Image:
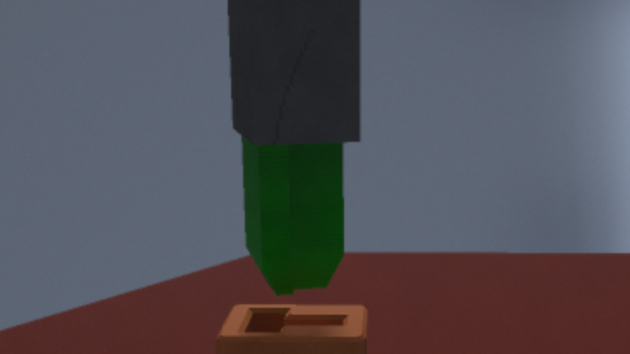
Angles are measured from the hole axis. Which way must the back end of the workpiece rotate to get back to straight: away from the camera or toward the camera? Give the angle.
Away from the camera, 3.2°
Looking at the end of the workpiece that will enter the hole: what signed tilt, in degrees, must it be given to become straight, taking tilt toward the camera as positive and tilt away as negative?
3.2°
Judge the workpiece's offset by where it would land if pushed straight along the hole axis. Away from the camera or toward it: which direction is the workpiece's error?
Away from the camera.
